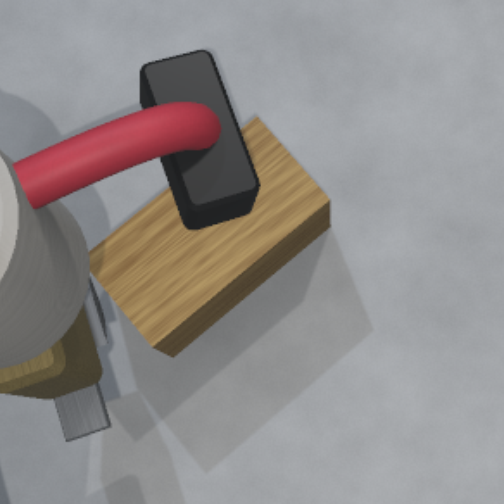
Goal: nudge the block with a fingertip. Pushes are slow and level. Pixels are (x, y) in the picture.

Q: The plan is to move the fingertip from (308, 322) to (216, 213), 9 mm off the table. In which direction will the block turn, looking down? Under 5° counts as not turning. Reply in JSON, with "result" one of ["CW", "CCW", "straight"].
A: {"result": "CCW"}
